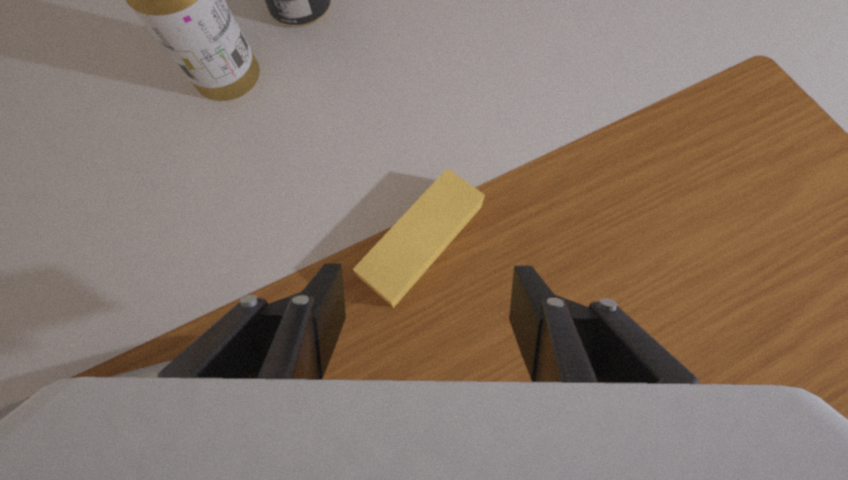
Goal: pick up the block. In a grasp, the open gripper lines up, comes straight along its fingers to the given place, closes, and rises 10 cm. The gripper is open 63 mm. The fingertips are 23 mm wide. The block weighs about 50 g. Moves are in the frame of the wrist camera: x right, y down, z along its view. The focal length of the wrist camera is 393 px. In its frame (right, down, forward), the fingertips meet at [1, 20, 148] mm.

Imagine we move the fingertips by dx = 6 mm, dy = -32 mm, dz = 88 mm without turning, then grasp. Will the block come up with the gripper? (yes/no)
no

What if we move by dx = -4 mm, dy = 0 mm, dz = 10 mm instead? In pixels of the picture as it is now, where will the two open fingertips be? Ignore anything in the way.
[339, 288] and [495, 290]

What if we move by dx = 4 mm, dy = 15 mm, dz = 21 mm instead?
[362, 320] and [508, 322]

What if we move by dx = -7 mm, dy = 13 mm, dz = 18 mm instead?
[336, 316] and [484, 318]

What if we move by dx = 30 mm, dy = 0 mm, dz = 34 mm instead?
[424, 282] and [560, 283]

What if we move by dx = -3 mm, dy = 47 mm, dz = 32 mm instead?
[352, 385] and [489, 386]

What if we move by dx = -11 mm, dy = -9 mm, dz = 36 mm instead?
[336, 262] and [471, 263]

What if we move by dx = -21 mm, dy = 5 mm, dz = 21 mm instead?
[305, 297] and [452, 299]

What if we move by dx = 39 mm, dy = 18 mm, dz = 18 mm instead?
[444, 328] and [593, 329]
